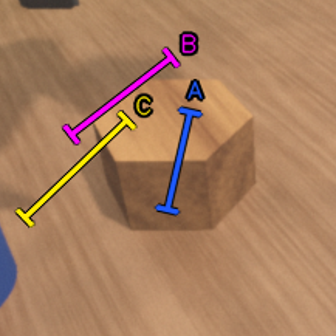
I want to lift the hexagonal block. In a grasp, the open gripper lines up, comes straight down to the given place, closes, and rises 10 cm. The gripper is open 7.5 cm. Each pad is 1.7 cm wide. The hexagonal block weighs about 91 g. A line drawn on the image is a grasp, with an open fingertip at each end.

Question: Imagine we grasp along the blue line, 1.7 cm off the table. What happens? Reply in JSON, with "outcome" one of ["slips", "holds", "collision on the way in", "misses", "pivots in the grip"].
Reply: {"outcome": "holds"}
